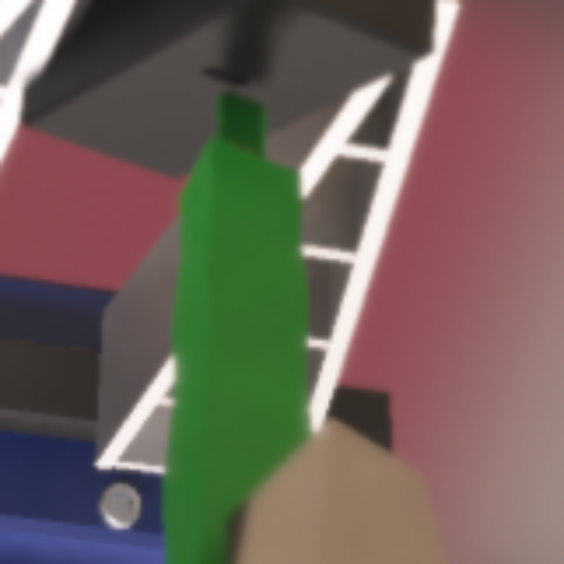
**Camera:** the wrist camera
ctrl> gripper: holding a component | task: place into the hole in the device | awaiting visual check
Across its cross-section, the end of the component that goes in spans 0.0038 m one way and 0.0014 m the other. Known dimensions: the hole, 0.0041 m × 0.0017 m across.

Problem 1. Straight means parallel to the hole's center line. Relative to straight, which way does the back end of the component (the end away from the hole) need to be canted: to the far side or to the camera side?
Far side

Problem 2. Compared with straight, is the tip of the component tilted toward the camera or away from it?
The tip is tilted 34° away from the camera.

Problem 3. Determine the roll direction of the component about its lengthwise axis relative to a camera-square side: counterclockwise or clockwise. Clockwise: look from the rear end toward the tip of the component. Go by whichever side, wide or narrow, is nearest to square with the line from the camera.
clockwise

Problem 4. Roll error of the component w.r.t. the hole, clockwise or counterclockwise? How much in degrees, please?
Unclear from this view: somewhere between 15° clockwise and 18° counterclockwise. A closer look or another angle would help.

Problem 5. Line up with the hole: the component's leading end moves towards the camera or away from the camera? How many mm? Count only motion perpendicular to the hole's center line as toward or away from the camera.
1 mm towards
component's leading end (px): [241, 103]
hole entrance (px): [225, 77]
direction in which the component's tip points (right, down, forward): [0.04, -0.42, 0.90]
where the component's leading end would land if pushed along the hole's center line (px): [242, 84]
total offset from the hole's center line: 2 mm
